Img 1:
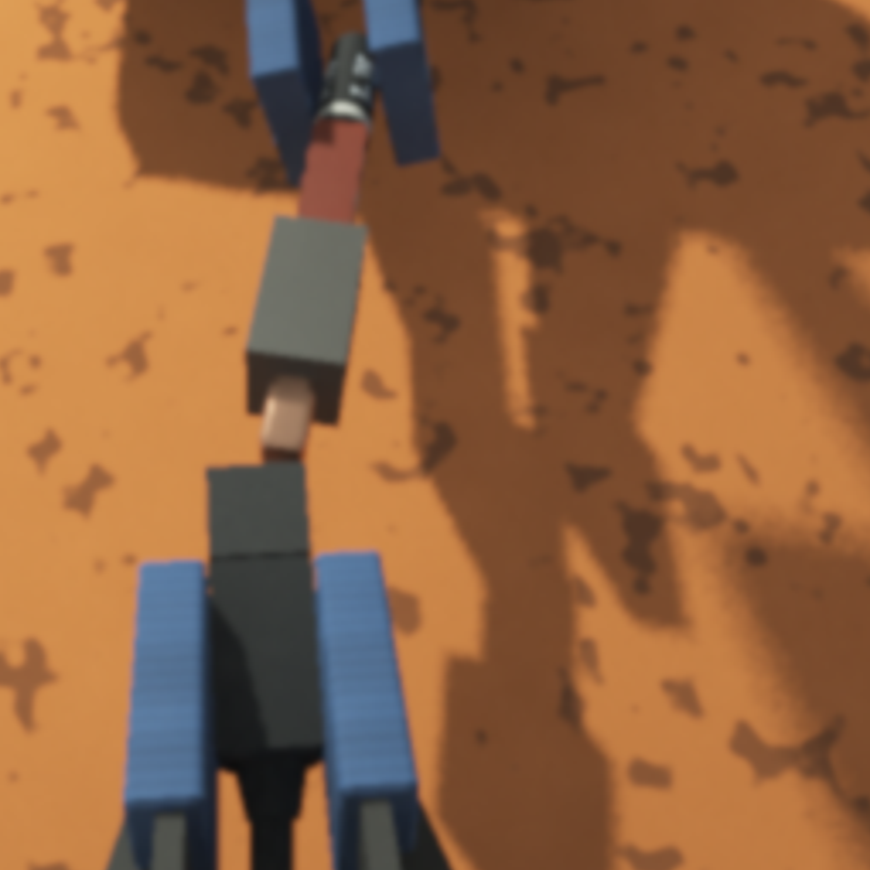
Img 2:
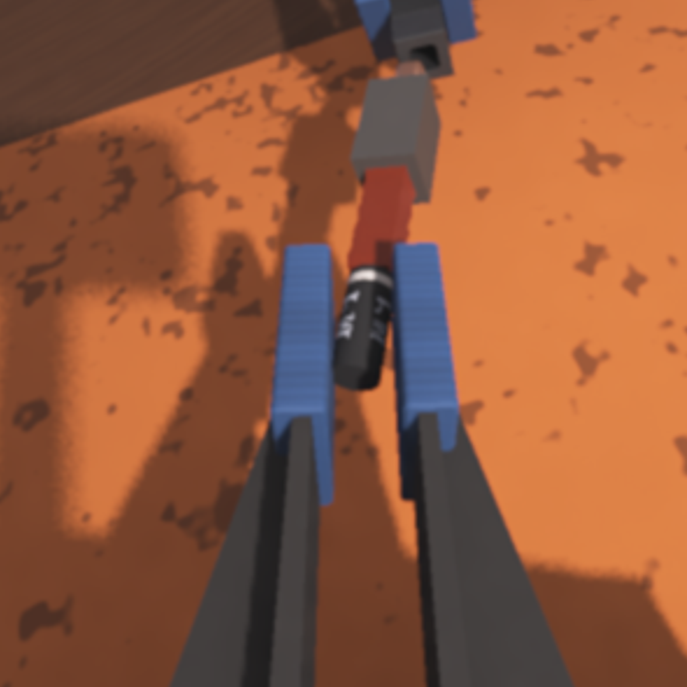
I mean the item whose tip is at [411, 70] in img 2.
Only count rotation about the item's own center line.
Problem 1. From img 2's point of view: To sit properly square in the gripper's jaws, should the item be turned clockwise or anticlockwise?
Clockwise
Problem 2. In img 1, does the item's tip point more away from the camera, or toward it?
Toward
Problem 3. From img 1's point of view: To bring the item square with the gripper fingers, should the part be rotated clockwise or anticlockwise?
Anticlockwise
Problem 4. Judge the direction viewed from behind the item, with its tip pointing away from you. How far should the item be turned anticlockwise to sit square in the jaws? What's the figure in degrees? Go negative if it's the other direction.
-16
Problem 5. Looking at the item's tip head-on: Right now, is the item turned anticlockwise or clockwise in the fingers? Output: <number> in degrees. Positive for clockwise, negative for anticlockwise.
16
